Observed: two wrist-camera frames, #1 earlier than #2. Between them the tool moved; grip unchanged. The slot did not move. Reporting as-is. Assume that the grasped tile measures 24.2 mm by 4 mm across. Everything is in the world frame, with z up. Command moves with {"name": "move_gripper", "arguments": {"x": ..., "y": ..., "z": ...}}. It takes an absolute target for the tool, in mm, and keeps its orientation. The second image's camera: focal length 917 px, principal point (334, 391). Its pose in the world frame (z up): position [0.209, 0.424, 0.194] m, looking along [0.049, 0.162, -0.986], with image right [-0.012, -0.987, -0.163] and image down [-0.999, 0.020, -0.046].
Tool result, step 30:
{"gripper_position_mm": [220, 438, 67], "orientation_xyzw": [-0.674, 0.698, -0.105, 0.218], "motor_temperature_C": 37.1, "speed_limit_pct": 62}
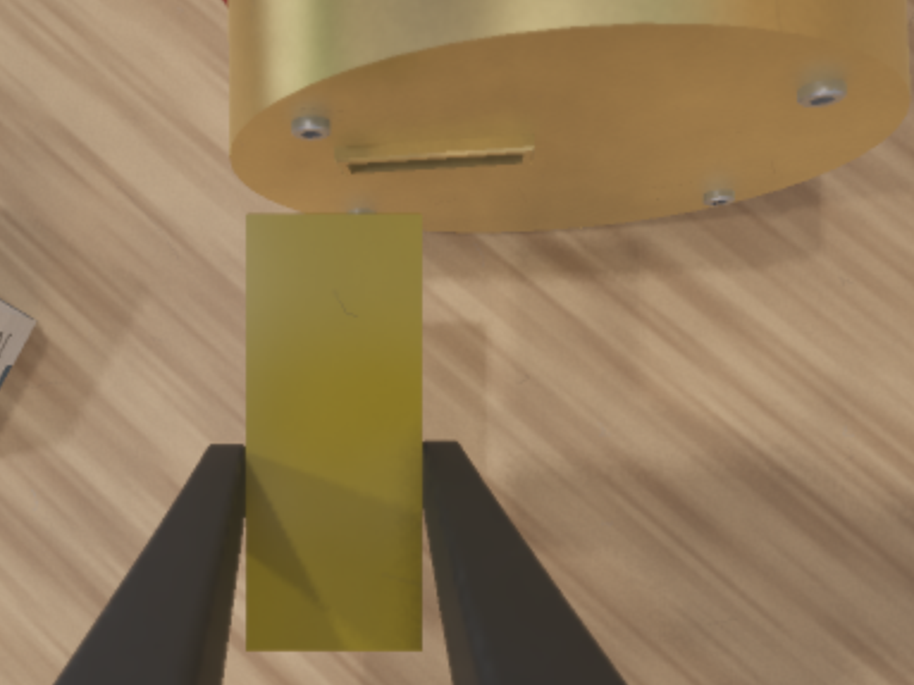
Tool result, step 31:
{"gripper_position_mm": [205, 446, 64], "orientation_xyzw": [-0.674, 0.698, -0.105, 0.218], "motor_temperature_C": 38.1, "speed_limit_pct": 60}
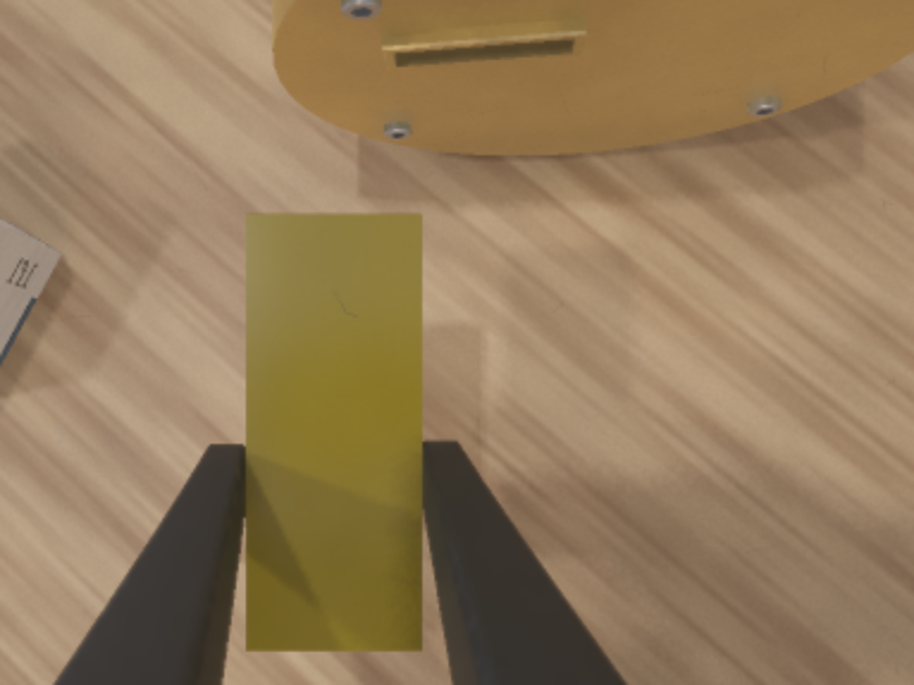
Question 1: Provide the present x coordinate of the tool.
205

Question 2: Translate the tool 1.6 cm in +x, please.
{"name": "move_gripper", "arguments": {"x": 221, "y": 446, "z": 64}}

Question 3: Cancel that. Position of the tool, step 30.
[220, 438, 67]
